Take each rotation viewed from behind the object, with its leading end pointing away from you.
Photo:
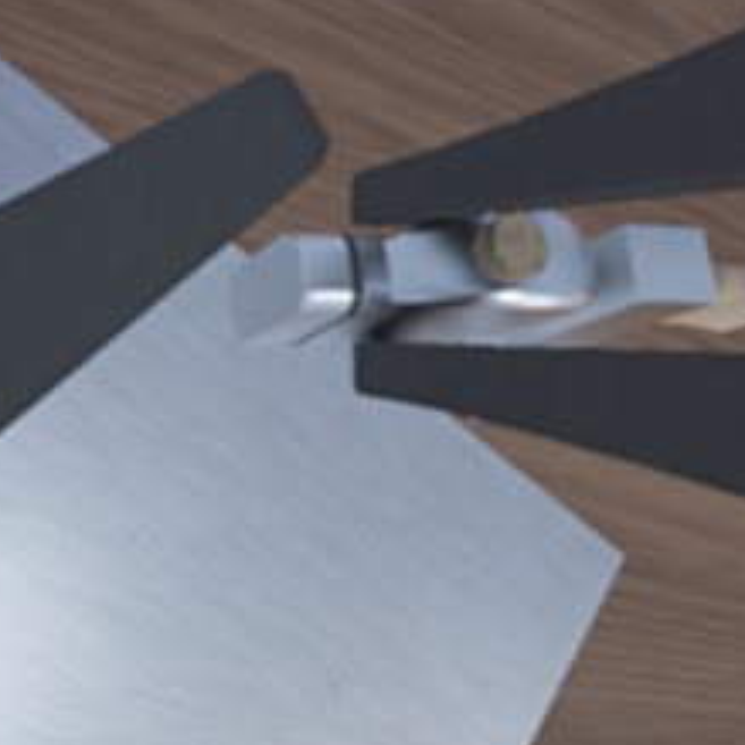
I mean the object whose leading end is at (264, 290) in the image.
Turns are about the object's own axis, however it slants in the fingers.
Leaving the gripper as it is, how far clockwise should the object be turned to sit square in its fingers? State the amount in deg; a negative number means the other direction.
-15

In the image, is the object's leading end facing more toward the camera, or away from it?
toward
